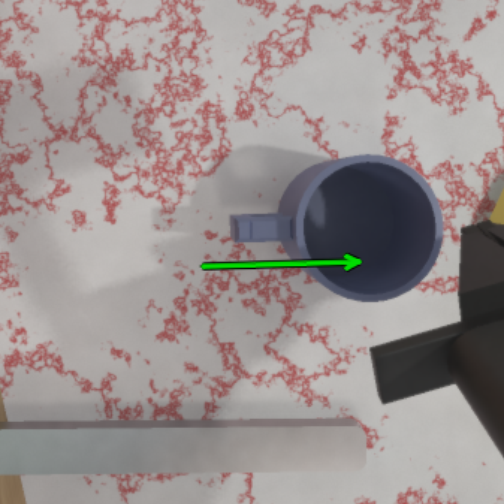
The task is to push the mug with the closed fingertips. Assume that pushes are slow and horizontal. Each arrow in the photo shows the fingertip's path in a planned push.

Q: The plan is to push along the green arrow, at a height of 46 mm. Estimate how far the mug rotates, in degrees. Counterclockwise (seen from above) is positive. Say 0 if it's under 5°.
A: 39
